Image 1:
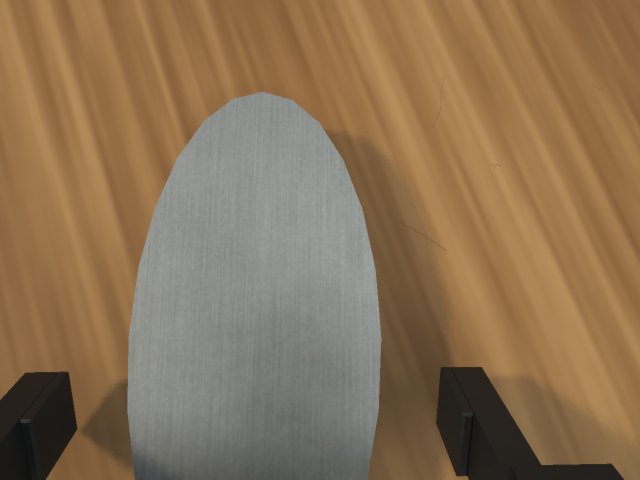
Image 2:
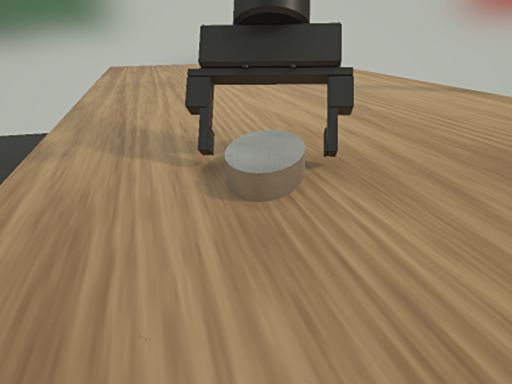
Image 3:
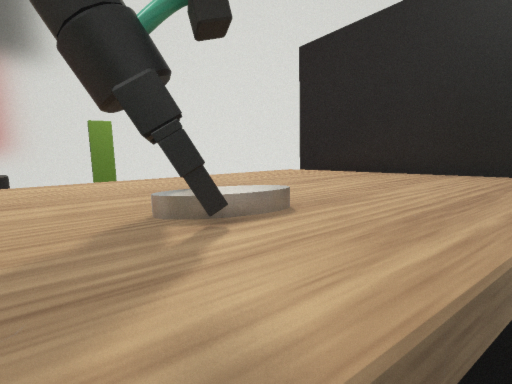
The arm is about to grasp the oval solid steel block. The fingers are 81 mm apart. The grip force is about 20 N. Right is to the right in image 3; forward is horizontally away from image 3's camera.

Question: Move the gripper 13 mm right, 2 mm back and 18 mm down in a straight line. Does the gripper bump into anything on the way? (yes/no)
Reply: yes
